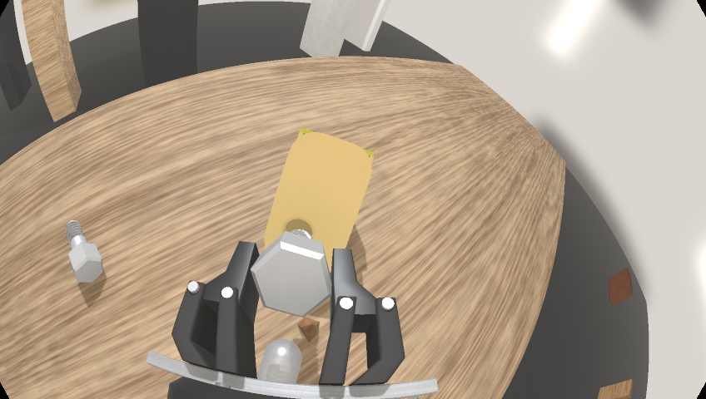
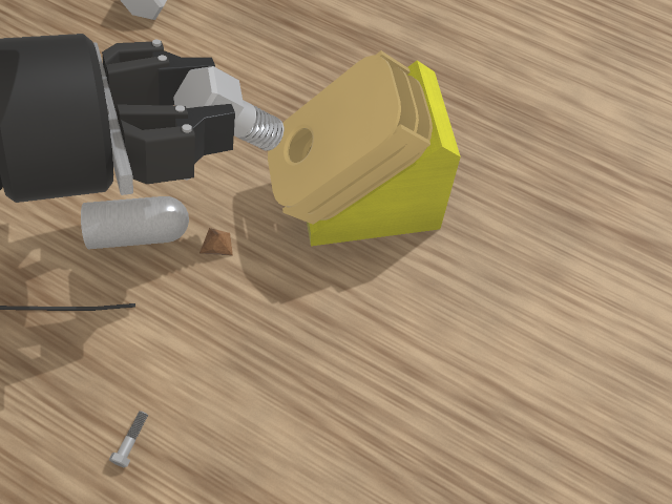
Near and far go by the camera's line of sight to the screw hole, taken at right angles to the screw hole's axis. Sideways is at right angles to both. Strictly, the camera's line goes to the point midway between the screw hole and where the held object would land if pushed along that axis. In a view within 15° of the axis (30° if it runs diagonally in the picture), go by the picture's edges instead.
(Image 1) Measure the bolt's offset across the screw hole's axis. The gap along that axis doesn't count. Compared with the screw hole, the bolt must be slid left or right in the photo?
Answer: Left
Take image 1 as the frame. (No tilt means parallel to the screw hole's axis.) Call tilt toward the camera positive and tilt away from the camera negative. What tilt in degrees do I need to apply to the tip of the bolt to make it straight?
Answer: +3°
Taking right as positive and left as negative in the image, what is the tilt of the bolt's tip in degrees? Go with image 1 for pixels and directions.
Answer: -2°
